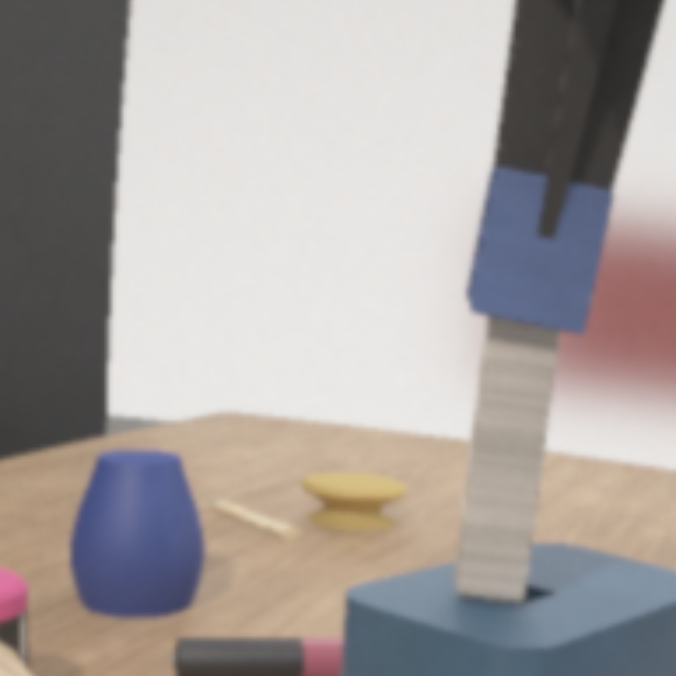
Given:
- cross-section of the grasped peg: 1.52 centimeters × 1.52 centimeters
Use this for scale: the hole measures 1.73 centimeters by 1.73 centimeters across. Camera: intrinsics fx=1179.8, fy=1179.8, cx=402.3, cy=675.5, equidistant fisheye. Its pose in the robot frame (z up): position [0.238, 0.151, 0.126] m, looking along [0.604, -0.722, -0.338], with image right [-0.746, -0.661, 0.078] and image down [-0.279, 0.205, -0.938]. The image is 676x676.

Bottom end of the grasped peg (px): (487, 593)
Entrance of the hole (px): (508, 590)
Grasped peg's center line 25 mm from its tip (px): (501, 483)
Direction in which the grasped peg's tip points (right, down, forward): [-0.11, 0.95, 0.30]
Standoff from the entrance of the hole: 0.0018 m
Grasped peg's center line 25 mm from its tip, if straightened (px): (498, 484)
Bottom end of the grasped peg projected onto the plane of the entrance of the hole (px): (486, 601)
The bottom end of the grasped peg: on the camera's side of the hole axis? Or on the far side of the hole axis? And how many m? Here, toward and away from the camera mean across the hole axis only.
Hard to tell from this view: probably between 0.0150 m to the camera's side and 0.0010 m to the camera's side. I'd look again from closer, or from another side.
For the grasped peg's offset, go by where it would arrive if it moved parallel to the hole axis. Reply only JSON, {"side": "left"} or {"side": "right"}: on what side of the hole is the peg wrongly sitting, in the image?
{"side": "left"}
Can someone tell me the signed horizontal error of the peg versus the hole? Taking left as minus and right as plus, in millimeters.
-4.7 mm
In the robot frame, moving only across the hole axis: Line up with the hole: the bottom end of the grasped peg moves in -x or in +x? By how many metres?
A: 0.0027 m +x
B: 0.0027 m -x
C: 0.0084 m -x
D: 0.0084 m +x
A
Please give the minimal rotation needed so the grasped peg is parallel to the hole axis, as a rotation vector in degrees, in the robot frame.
[-3, 0, 0]
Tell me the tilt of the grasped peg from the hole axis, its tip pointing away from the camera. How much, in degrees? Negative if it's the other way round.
-2
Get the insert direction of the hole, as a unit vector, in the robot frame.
[0.00, 0.00, -1.00]
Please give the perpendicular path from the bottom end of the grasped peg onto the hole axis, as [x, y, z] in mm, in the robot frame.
[2.7, -11.9, 0.0]
